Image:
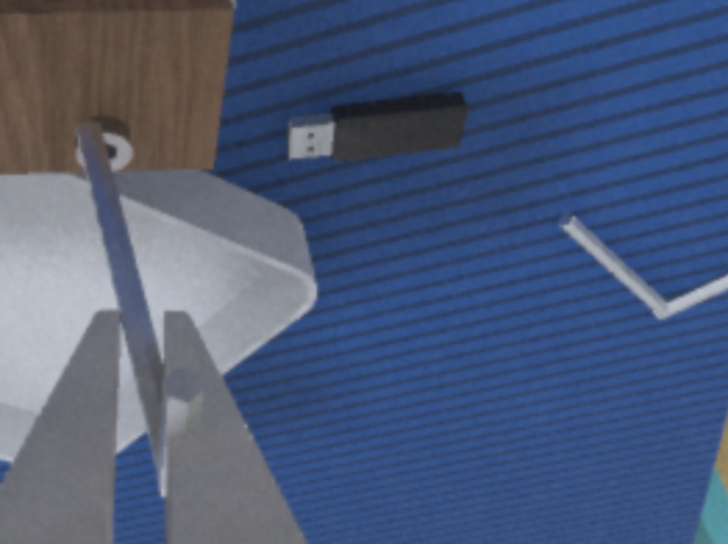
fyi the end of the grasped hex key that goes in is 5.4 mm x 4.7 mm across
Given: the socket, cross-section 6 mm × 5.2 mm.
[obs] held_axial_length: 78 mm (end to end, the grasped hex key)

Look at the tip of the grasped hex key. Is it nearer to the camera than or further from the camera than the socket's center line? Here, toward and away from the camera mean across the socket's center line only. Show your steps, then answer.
Leading end at (88, 128), socket at (104, 153)
Gap along the axis ≈ 2.3 mm
Pushed straight in, it lands at (87, 120)
Its miss has a component of 34.2 px nearer to the camera
Scale that way ≈ 3.52 px/mm
Offset = 34.2 / 3.52 = 9.7 mm
Answer: nearer
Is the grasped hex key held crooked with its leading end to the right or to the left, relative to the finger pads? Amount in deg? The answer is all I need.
13 degrees left
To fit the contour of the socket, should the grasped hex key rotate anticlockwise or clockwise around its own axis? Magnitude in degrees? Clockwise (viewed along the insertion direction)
Hard to tell from this view: probably between 33 degrees clockwise and 3 degrees anticlockwise. I'd look again from closer, or from another side.
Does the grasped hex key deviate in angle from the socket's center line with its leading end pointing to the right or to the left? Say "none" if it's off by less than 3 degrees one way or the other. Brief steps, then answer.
Leading end at (88, 128)
50 mm back along its center line: (140, 338)
If it were straight, that would be at (99, 341)
The difference has a component of 41.2 px to the right
At about 6.1 px/mm, that's 41.2 / 6.1 = 6.8 mm
Its rear end leans asin(6.8 / 50) = 8° that way, so its leading end points to the left
Answer: left
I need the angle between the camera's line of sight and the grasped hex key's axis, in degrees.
45
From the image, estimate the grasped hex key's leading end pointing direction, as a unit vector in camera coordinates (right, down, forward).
[-0.20, -0.74, 0.65]
